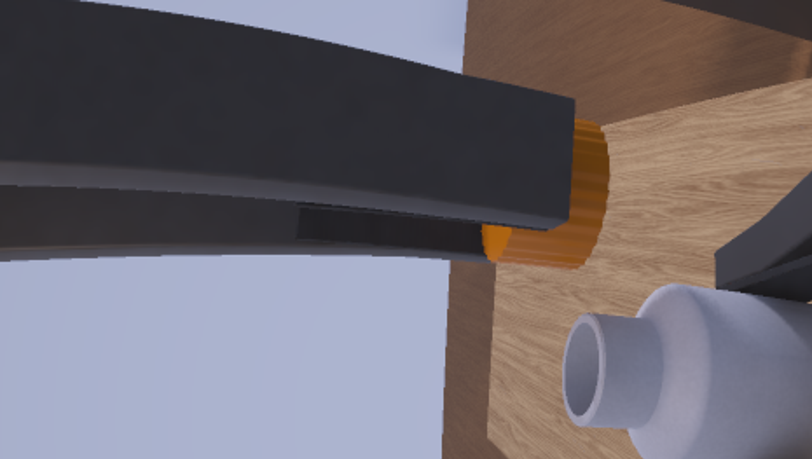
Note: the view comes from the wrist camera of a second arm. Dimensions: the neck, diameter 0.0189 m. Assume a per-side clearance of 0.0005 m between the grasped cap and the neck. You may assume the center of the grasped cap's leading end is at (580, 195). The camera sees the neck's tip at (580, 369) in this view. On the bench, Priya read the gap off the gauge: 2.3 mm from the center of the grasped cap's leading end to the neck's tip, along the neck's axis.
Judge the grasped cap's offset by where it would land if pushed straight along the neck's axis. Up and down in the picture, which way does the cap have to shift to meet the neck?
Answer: Down
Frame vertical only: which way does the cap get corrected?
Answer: Toward the bottom
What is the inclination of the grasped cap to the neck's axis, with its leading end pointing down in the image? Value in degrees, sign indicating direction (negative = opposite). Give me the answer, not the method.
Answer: -1
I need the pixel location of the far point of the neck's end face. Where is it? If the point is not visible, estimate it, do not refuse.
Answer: (562, 361)
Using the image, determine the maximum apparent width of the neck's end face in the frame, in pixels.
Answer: 114 px
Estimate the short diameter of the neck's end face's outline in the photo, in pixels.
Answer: 41 px
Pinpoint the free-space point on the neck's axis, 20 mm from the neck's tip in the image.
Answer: (461, 361)
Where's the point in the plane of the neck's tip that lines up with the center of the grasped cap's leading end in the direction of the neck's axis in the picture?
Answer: (593, 197)
